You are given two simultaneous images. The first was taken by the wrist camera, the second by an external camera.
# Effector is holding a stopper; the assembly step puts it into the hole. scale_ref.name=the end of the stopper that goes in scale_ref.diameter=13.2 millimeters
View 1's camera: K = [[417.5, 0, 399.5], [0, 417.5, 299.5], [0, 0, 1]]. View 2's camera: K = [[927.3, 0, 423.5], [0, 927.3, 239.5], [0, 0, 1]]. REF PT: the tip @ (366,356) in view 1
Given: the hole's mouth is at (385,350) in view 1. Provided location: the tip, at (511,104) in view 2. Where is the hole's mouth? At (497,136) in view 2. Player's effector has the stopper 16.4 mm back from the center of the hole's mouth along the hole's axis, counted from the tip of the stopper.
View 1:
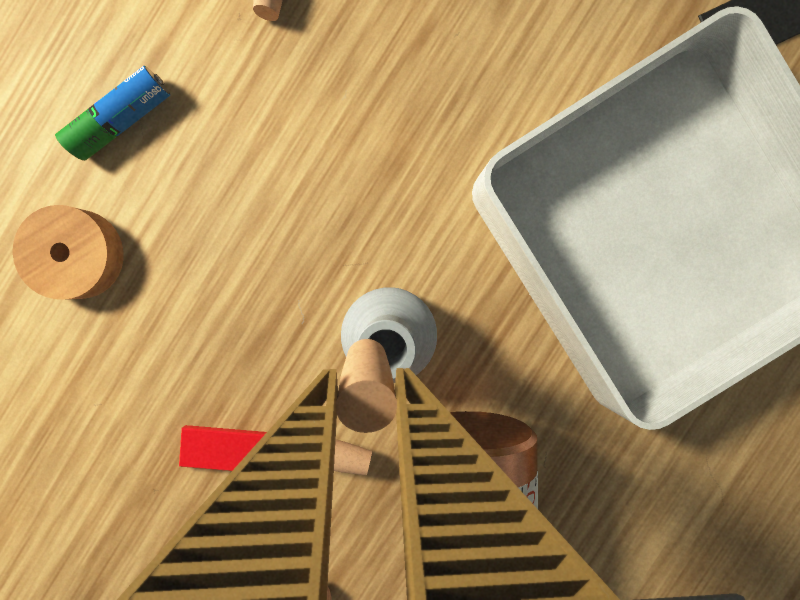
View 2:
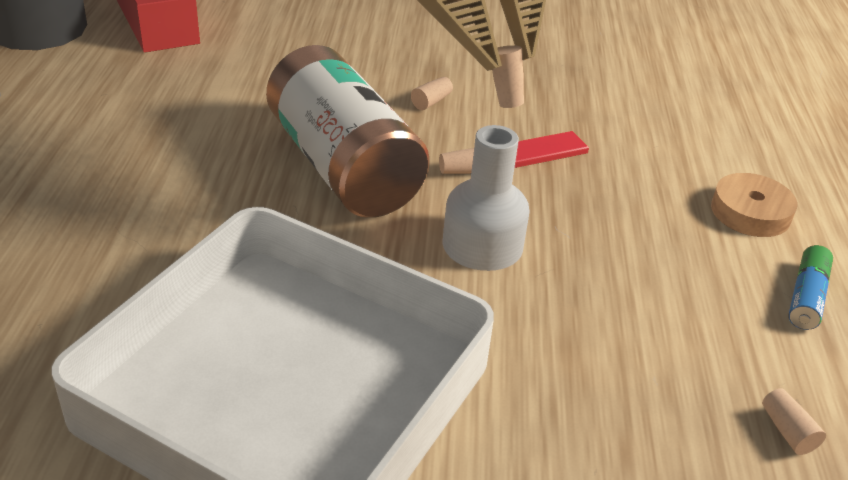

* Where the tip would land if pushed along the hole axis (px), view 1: (370,347)
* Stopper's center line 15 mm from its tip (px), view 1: (366,384)
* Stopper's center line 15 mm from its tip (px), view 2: (507,71)
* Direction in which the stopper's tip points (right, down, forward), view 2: [0.15, 0.89, 0.42]
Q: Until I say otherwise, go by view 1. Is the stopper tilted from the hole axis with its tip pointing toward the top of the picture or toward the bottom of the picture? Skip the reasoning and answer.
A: Up
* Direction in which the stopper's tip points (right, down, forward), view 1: [-0.08, -0.34, 0.94]
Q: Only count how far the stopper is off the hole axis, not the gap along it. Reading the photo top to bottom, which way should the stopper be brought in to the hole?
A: Toward the bottom
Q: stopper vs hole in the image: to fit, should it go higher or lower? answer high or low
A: low
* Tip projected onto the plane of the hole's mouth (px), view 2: (507,135)
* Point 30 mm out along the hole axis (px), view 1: (381,368)
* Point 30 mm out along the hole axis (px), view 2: (504,78)
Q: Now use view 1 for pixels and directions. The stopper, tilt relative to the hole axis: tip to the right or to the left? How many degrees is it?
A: Left, 4°
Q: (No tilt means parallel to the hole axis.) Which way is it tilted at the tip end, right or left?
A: left
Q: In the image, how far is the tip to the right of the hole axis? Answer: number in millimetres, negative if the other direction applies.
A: -4.9
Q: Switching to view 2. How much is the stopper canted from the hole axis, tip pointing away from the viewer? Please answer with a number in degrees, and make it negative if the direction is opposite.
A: -12
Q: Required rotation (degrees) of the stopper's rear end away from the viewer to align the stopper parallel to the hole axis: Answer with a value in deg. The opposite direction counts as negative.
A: -12
